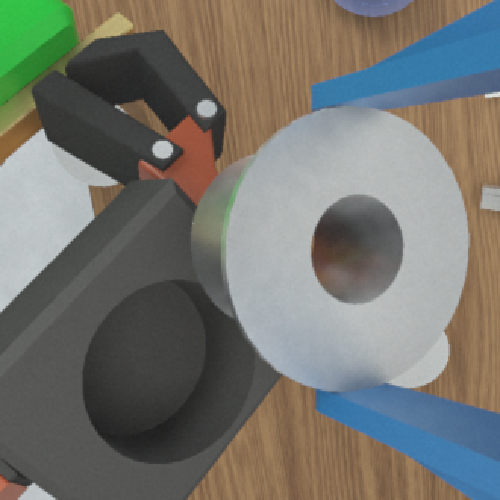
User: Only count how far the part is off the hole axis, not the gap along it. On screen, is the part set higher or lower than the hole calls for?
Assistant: higher
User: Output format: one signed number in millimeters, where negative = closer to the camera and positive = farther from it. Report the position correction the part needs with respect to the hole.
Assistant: -9
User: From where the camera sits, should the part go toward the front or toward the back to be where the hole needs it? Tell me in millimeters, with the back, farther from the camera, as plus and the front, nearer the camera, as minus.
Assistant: -9 mm
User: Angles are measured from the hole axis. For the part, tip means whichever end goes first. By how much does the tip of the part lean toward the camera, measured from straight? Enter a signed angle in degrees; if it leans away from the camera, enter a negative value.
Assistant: -4.1°
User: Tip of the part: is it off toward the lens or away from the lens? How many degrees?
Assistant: Away from the lens, 4.1°
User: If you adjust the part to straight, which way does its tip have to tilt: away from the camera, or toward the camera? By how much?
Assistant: Toward the camera, 4.1 degrees
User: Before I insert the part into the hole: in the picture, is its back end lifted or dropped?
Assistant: Dropped
